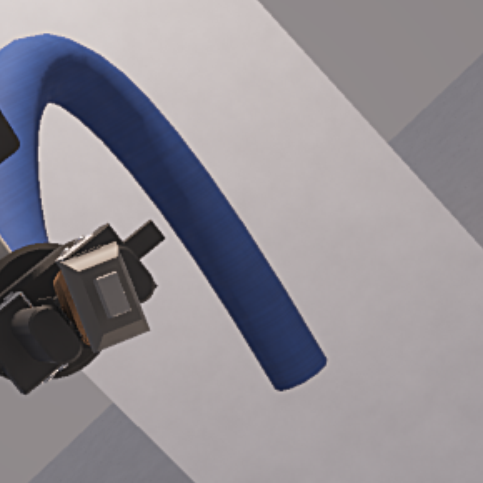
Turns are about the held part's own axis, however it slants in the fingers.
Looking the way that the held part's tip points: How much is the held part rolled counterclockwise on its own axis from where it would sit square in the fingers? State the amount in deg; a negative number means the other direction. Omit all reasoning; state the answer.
17.7
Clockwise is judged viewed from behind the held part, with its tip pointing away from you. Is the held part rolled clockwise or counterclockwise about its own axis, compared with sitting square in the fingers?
counterclockwise
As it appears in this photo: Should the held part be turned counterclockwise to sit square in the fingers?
yes
